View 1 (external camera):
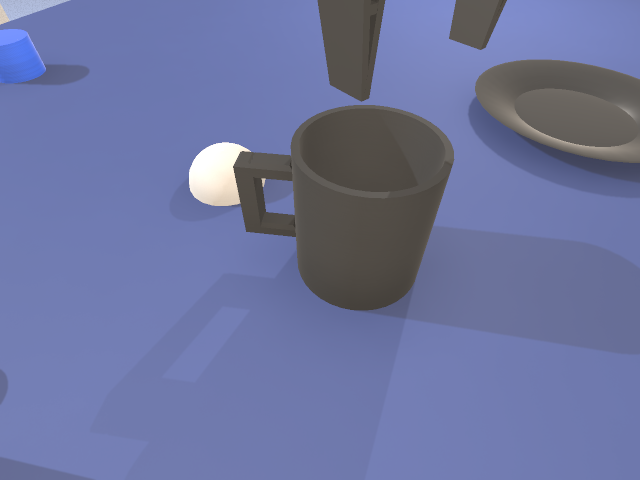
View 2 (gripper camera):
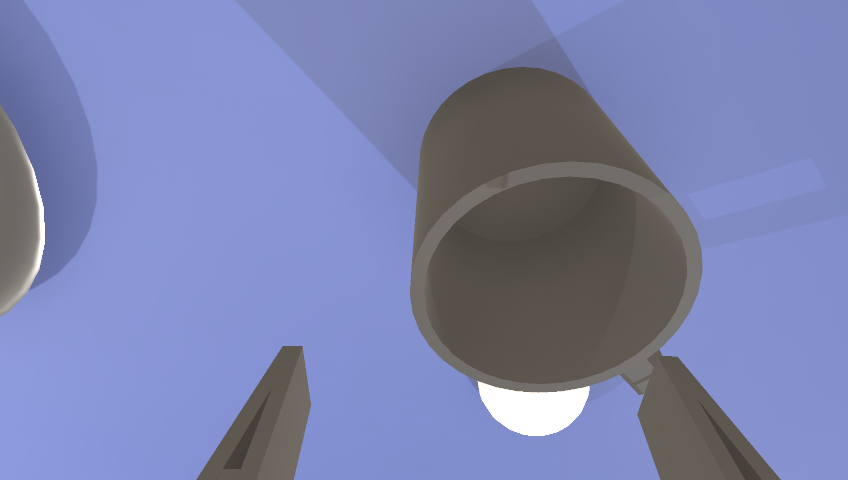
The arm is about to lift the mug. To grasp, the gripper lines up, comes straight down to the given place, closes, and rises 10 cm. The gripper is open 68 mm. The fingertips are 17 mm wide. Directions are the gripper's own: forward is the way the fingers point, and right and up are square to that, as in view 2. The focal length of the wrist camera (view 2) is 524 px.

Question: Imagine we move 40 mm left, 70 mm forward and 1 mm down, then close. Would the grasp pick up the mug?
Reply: Yes.
